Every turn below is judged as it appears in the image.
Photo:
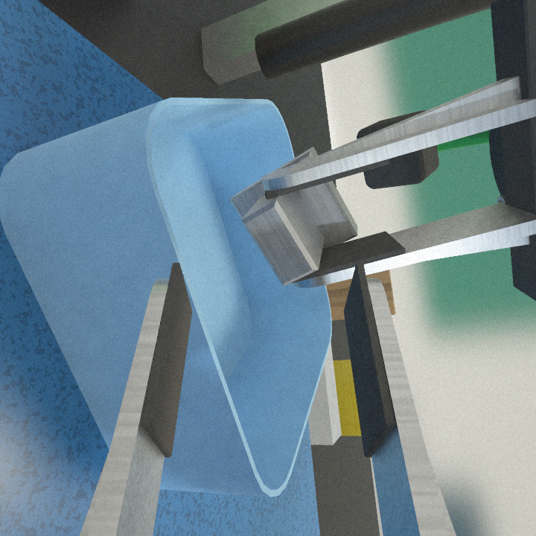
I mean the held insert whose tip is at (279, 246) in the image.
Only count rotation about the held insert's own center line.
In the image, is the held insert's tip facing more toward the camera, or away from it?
Toward
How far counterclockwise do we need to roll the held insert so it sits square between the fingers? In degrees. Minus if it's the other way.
-16
